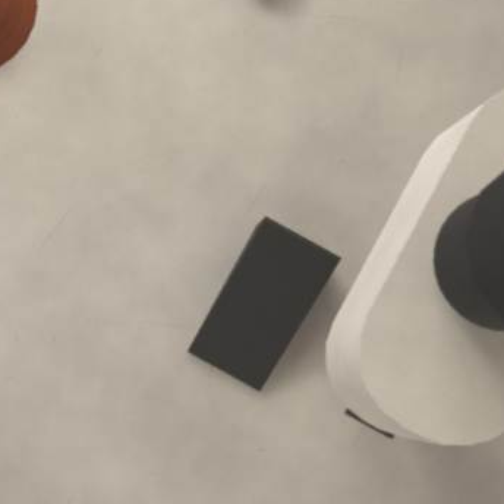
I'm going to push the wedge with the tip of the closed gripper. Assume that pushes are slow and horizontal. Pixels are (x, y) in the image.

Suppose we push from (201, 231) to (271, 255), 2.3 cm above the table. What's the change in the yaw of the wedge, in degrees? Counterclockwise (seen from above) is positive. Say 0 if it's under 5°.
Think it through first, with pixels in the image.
In the image, it goes mostly right.
The center of mass is at (270, 288). Projected to the push's height, it's at (274, 286).
The push's line passes above the center of mass.
Pushing right, above the center of mass, turns it clockwise.
Answer: -15
